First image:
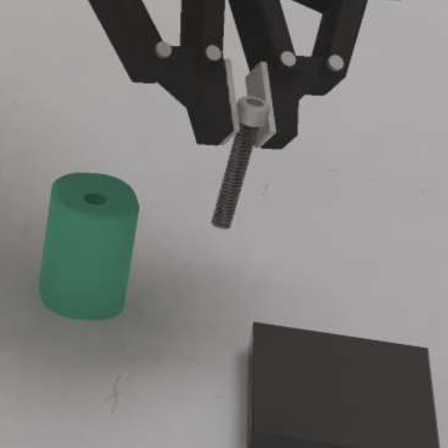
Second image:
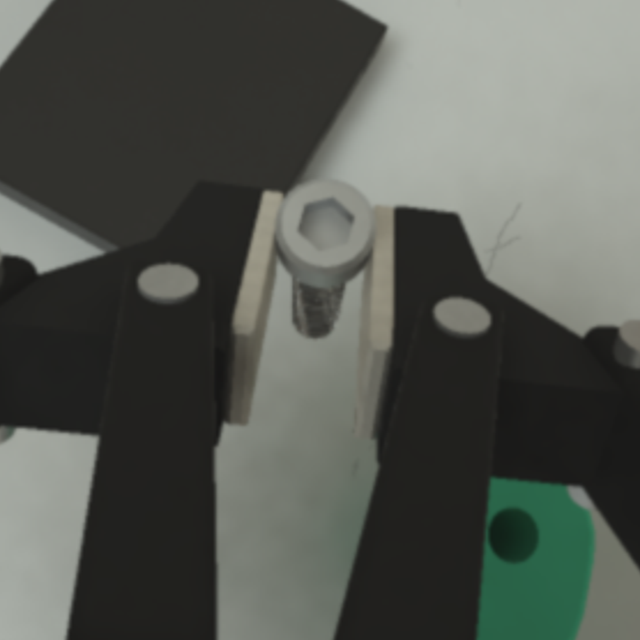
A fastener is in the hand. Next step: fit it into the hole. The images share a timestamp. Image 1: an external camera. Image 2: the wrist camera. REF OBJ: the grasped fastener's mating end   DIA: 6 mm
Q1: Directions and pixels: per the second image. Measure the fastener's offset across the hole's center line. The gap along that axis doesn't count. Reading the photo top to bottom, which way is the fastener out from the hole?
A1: Toward the top

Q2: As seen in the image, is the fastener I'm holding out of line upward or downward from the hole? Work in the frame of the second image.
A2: upward

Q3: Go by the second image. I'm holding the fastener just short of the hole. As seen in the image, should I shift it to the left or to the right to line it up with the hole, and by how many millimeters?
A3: To the right, 27 mm

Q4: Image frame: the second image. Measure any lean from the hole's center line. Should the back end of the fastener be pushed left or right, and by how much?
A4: Right, 5.7°

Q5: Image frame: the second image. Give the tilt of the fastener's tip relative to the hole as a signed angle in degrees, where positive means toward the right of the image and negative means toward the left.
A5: +5.7°

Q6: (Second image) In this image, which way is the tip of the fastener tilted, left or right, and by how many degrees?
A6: Right, 5.7 degrees
